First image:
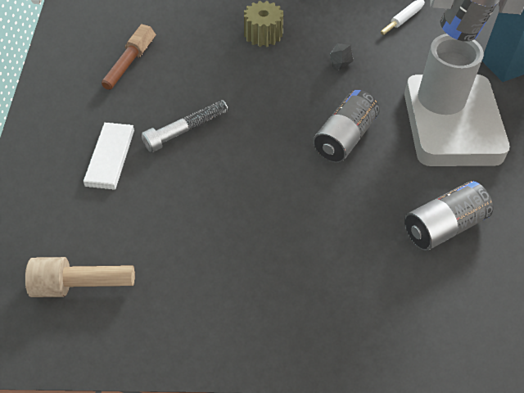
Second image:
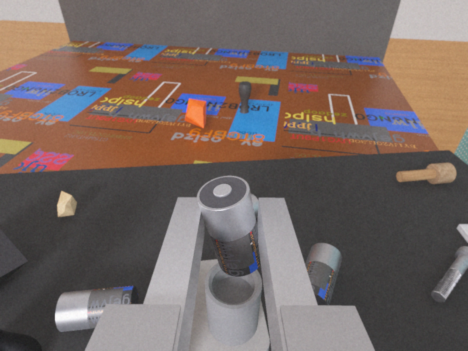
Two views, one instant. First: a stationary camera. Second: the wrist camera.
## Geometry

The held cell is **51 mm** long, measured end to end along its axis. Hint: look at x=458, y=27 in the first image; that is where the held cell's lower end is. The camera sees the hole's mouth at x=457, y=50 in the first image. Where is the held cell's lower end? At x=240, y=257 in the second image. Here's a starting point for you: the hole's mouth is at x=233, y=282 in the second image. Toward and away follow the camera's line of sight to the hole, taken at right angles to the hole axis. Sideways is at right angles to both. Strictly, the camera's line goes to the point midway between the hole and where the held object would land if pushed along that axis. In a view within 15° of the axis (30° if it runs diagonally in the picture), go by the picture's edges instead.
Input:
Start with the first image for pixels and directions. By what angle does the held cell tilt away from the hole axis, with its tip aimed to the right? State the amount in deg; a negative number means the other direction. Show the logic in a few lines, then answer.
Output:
Tip at x=458, y=27
20 mm back along its center line: x=473, y=3
If it were straight, that would be at x=466, y=2
The difference has a component of 6.3 px to the right
At about 1.65 px/mm, that's 6.3 / 1.65 = 3.8 mm
Its upper end leans asin(3.8 / 20) = 11° that way, so its tip points to the left
Answer: -11

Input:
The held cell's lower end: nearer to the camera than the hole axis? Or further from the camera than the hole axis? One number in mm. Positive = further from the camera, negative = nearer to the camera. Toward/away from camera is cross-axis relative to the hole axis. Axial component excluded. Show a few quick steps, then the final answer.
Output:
The first image: tip at x=458, y=27, hole at x=457, y=50
The second image: tip at x=240, y=257, hole at x=233, y=282
Let g be the gap along the axis, d the offset away from the first image's camera, and s the offset to the right in the first image
s ≈ -3.3 mm
In the first image it looks 13.9 mm out along the axis: 0.78 g + 0.63 d = 13.9
In the second image it looks 13.4 mm out along the axis: 0.57 g - 0.8 d + 0.2 s = 13.4
Solving: g = 20.3 mm, d = -3.1 mm
Answer: -3.1
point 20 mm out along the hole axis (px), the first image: x=464, y=26
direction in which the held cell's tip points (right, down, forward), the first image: [-0.20, 0.56, 0.81]
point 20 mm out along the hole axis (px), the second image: x=233, y=261
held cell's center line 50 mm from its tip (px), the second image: x=222, y=191
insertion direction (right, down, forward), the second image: [0.00, 0.80, 0.60]
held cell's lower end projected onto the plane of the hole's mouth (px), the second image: x=239, y=279
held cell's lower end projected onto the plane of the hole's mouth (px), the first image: x=451, y=51
